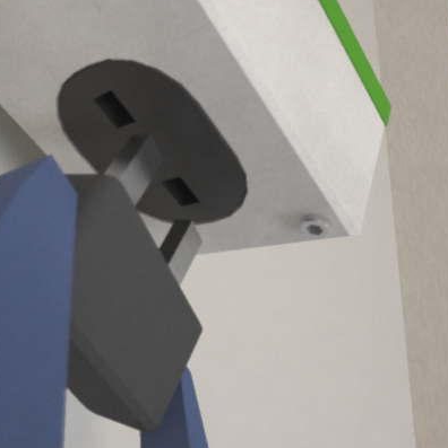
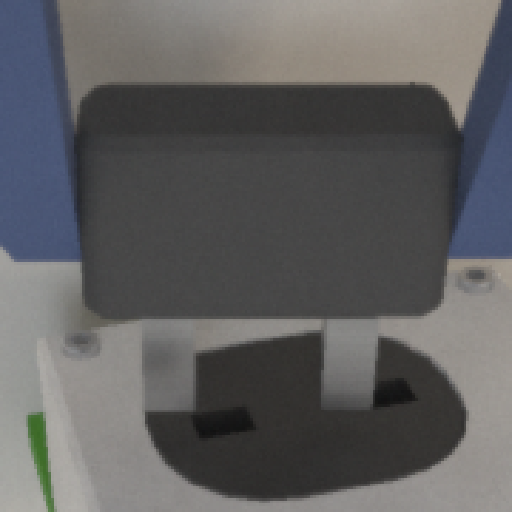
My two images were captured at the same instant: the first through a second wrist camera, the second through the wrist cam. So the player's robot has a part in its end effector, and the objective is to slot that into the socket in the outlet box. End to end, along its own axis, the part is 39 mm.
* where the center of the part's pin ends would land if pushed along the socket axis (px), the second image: (256, 427)
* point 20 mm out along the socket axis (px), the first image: (104, 229)
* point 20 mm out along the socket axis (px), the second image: (311, 276)
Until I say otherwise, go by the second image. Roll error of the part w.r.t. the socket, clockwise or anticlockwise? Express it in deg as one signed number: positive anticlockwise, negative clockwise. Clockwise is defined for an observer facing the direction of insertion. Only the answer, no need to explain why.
-14
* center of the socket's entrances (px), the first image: (148, 152)
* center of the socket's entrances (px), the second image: (304, 407)
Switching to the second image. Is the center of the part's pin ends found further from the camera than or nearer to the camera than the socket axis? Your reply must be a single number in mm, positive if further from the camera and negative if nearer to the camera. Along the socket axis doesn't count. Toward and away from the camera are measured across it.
-4
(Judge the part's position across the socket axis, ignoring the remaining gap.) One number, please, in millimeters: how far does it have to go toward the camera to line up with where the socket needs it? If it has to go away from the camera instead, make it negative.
-4 mm
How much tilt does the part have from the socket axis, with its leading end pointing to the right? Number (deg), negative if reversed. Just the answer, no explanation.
0
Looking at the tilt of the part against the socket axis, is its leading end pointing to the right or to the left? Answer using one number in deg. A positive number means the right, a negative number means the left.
0
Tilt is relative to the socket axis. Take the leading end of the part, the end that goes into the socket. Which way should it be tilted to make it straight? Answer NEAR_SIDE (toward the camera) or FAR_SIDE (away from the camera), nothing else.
FAR_SIDE
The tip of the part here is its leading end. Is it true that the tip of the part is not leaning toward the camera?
No
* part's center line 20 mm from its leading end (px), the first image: (123, 269)
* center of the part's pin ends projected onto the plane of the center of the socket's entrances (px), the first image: (177, 176)
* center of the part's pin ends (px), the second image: (256, 404)
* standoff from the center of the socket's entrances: 4 mm
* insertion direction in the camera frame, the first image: [0.42, -0.72, 0.55]
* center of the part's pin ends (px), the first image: (170, 189)
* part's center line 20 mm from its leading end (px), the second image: (261, 263)
